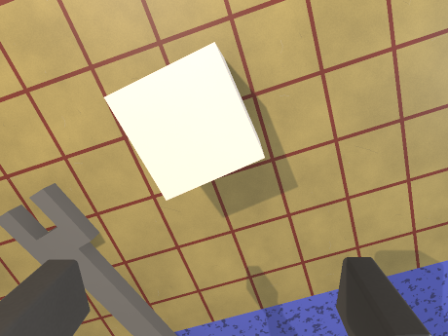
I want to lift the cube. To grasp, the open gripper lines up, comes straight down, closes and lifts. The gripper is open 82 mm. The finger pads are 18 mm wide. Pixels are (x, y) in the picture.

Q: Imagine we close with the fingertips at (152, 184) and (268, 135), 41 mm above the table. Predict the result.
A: It's held firmly, and lifts cleanly.
